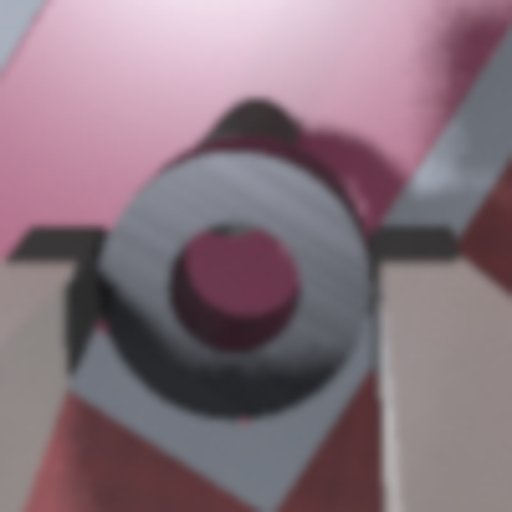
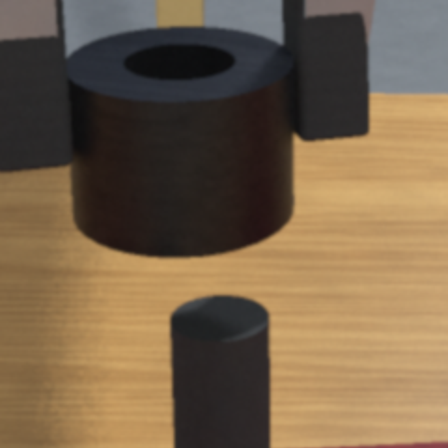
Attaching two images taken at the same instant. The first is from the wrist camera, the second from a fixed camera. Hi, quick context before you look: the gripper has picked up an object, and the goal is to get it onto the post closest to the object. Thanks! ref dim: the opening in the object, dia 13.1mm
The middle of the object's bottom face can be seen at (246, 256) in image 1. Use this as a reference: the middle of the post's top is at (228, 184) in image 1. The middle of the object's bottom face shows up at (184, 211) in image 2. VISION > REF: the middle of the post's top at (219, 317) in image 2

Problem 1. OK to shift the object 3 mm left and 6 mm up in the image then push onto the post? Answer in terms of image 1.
Yes. It's already straight, so go ahead.
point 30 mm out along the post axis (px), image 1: (205, 222)
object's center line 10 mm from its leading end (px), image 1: (240, 271)
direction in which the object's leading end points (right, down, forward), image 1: [0.00, -0.10, 0.99]
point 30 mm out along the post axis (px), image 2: (215, 85)
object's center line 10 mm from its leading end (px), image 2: (182, 134)
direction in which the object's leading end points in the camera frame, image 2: [-0.02, 0.94, 0.35]
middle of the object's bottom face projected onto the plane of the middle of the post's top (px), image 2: (186, 297)
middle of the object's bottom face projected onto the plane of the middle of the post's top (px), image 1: (252, 239)

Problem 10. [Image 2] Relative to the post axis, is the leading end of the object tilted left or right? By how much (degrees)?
0 degrees

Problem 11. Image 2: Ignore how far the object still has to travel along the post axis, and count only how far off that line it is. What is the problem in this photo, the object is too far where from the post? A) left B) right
A

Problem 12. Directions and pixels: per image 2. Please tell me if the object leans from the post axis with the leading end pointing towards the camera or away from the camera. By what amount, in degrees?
0 degrees

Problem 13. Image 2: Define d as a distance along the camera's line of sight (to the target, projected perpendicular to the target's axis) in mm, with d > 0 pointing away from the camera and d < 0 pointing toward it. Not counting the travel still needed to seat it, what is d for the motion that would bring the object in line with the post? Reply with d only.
-6

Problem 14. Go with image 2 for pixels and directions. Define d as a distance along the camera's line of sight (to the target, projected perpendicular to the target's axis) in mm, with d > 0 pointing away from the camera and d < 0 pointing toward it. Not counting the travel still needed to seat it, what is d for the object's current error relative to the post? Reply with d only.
6
